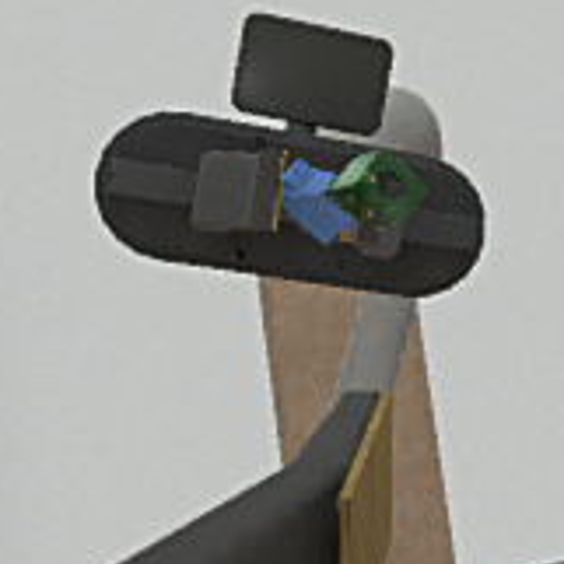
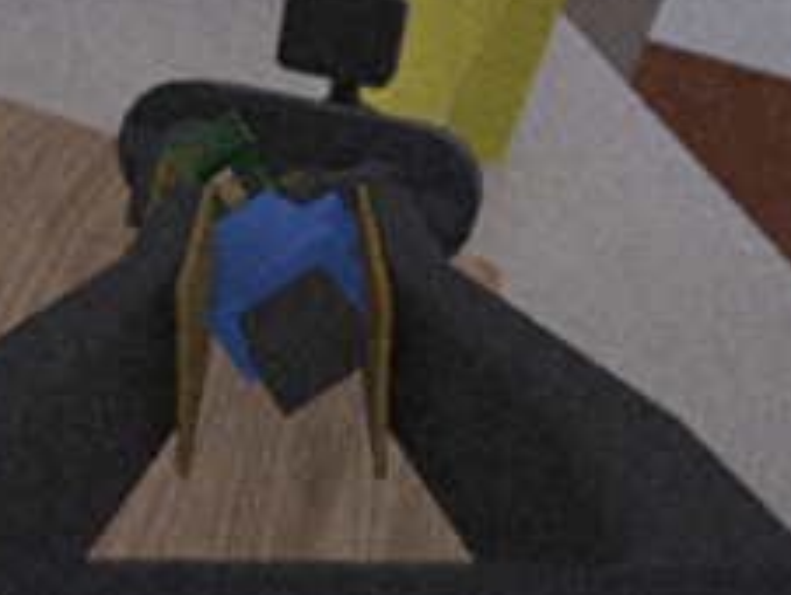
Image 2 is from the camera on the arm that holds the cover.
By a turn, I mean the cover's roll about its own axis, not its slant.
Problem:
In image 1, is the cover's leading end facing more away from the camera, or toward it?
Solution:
toward
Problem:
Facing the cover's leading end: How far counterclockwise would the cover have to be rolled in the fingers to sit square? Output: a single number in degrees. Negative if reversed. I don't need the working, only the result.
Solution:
30
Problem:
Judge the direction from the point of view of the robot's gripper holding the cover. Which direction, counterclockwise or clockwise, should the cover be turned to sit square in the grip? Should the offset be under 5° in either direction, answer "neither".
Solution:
clockwise
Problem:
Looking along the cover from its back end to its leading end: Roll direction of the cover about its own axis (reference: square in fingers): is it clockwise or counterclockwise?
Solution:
counterclockwise
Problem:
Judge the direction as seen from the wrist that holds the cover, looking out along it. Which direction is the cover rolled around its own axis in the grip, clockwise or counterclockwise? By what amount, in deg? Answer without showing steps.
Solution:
30° counterclockwise
